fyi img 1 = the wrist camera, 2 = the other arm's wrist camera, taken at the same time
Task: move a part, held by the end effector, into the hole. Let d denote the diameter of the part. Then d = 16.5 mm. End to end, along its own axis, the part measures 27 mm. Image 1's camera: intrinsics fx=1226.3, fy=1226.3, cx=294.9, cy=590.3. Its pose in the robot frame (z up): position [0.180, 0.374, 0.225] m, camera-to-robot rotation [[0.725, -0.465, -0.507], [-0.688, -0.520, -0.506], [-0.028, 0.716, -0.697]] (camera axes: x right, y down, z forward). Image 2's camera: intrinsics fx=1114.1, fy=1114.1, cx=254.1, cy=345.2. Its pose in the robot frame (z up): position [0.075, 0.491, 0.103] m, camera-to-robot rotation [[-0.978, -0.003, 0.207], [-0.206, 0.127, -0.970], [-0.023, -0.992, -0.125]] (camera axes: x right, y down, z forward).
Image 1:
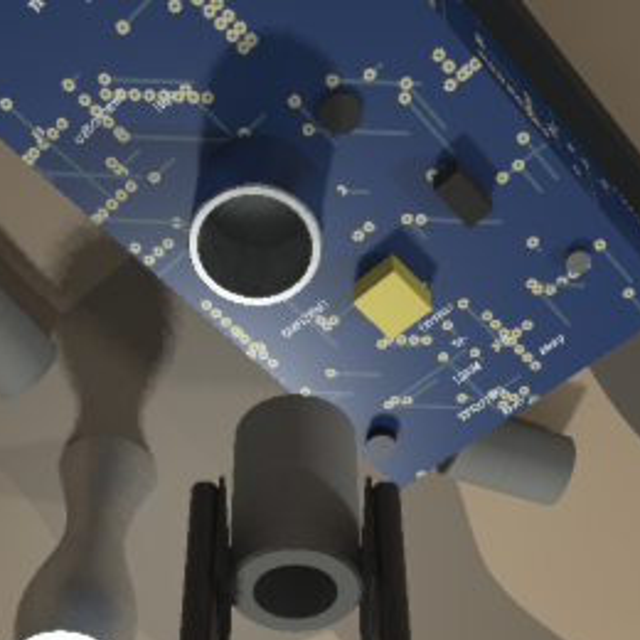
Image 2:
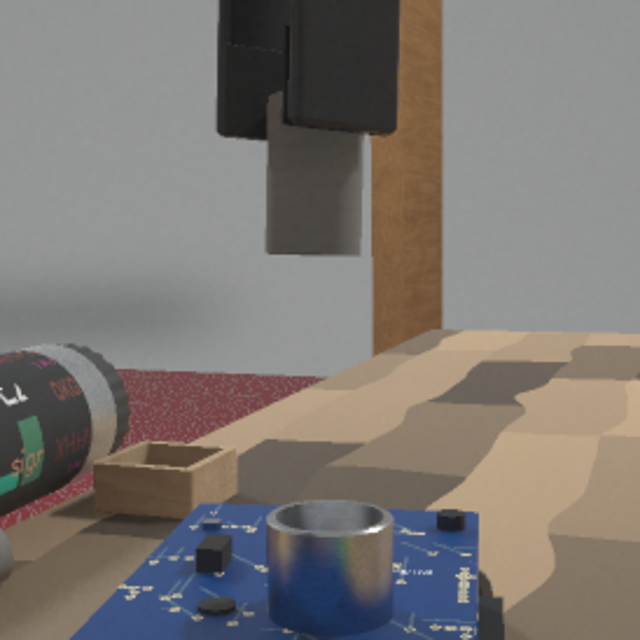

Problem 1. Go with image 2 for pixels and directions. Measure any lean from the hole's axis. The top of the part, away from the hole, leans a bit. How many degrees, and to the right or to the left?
2° to the right
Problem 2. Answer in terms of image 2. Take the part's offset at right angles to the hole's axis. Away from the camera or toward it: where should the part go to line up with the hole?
Toward it
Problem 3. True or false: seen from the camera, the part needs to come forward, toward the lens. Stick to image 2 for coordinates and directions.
True
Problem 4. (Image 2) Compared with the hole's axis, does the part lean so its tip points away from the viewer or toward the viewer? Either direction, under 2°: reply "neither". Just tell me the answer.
Toward
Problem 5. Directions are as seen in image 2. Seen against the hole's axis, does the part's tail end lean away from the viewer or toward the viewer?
Away
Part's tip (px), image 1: (295, 440)
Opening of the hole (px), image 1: (254, 248)
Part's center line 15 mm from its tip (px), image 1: (295, 521)
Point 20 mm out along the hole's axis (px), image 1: (247, 318)
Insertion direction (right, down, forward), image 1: [0.03, -0.72, 0.70]
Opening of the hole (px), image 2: (329, 515)
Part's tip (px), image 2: (312, 254)
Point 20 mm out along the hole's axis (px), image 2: (327, 399)
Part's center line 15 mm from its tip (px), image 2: (314, 166)
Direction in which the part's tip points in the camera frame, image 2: [-0.02, 1.00, 0.06]
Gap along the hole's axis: 0.0440 m
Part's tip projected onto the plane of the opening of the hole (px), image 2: (317, 503)
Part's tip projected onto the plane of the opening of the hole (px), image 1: (303, 267)
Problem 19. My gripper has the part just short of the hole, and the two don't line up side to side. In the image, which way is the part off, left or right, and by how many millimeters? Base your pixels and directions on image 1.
Right, 7.9 mm
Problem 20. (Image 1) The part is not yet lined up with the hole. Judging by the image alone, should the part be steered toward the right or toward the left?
Toward the left
